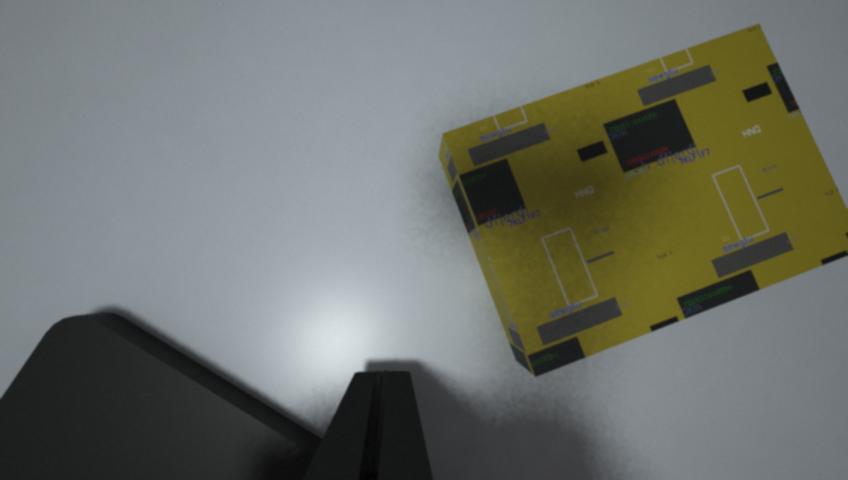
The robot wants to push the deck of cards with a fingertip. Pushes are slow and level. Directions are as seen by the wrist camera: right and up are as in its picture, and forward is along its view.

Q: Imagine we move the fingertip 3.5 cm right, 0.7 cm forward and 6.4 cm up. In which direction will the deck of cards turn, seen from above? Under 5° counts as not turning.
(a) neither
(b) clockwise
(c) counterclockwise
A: b

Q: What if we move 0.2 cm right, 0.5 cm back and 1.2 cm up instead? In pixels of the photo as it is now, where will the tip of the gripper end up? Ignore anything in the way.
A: (387, 341)

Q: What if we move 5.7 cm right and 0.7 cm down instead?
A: (578, 401)
